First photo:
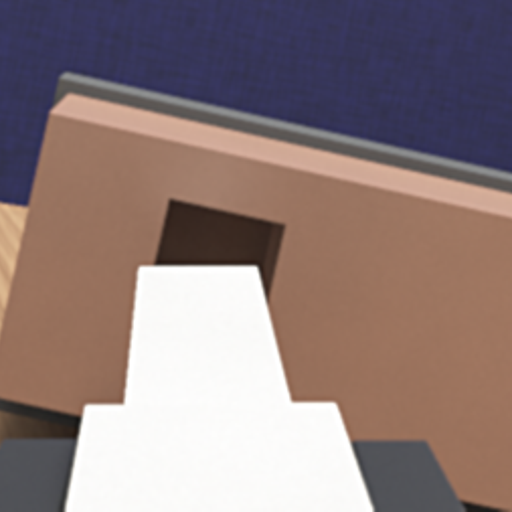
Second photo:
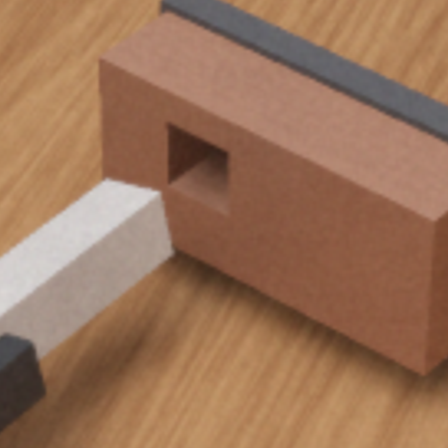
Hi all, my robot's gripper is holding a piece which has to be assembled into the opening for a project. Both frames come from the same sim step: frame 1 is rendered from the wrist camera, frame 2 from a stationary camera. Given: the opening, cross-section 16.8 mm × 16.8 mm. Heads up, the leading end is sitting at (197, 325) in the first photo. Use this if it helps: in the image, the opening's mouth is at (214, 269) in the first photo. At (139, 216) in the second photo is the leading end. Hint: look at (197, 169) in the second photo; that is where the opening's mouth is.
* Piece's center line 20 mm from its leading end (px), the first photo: (200, 379)
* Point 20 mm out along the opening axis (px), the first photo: (213, 310)
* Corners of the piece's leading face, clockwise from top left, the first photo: (139, 267), (256, 267), (255, 382), (138, 383)
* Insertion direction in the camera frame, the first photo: [-0.02, -0.02, 1.00]
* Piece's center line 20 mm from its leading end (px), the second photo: (78, 263)
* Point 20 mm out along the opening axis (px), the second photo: (136, 213)
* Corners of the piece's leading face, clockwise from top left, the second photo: (106, 179), (160, 192), (173, 253), (119, 239)
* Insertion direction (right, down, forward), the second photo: [0.61, -0.53, 0.59]
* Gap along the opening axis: 17.3 mm
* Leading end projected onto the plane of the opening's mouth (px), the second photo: (192, 178)
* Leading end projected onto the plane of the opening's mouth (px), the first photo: (199, 288)

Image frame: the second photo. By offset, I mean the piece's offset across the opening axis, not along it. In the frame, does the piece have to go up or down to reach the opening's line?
It has to go up in the frame.

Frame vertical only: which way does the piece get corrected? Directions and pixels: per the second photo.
Toward the top

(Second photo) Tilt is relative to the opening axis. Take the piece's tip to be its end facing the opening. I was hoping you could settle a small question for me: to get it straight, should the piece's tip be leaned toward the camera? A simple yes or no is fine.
Yes

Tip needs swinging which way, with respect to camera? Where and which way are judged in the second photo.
Toward the camera.

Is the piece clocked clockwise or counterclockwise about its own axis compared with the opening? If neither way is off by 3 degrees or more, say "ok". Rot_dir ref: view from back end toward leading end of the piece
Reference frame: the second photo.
Counterclockwise

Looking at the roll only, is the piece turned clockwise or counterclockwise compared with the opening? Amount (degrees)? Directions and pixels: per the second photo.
Counterclockwise, 12 degrees

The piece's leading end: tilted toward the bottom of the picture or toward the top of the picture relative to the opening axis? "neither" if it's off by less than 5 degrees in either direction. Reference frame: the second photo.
neither

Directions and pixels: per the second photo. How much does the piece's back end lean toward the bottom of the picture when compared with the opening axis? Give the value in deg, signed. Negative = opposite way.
1

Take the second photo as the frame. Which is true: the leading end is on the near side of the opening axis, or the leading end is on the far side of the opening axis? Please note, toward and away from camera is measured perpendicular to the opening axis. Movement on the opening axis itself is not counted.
Far side
